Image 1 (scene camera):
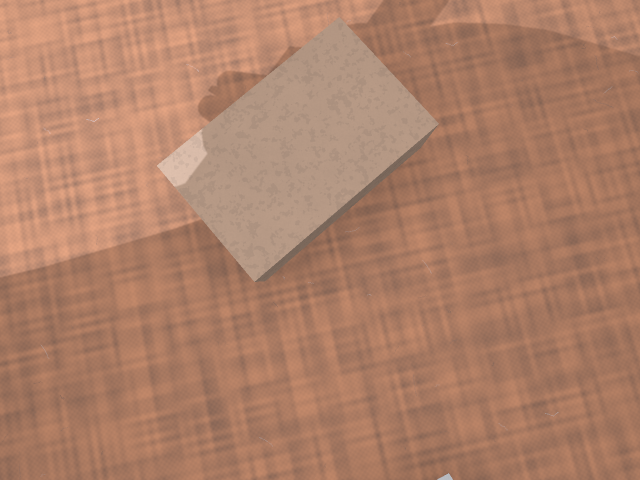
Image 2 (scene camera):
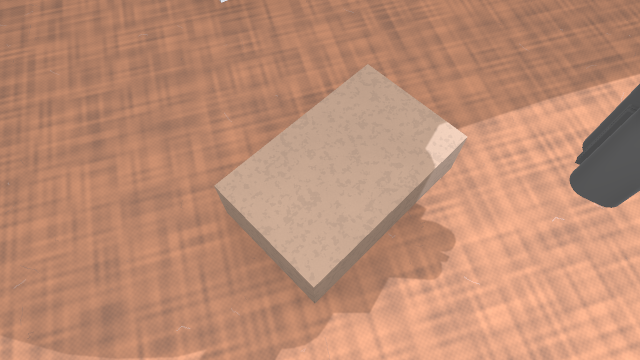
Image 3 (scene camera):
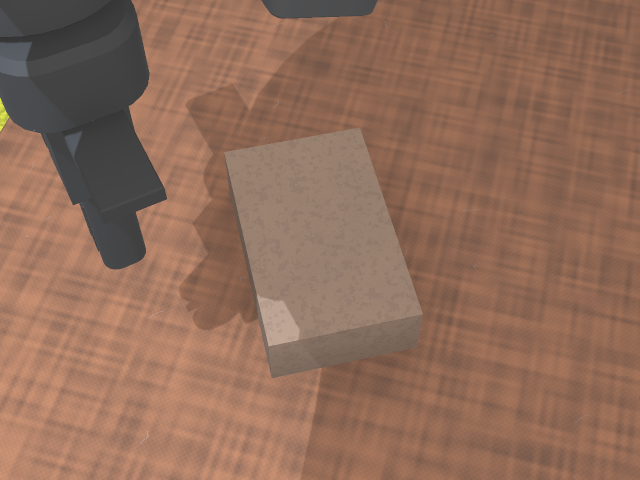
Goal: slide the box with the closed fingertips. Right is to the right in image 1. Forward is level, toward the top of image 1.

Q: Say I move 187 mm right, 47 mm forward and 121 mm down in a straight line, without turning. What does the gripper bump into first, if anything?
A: The box
